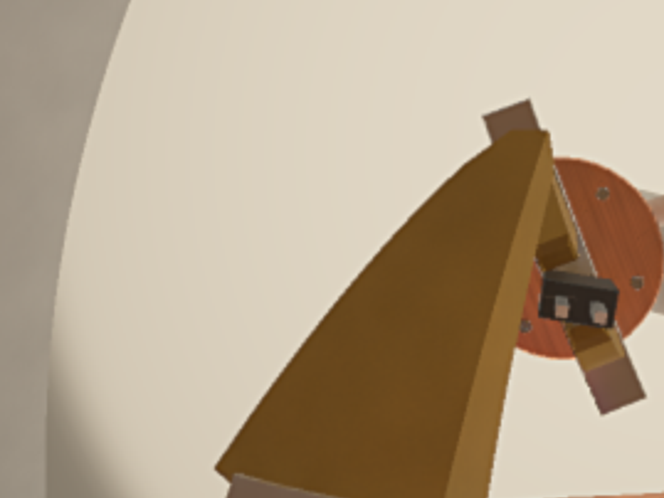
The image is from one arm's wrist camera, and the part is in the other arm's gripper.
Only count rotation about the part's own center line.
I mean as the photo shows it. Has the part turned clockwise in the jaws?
yes
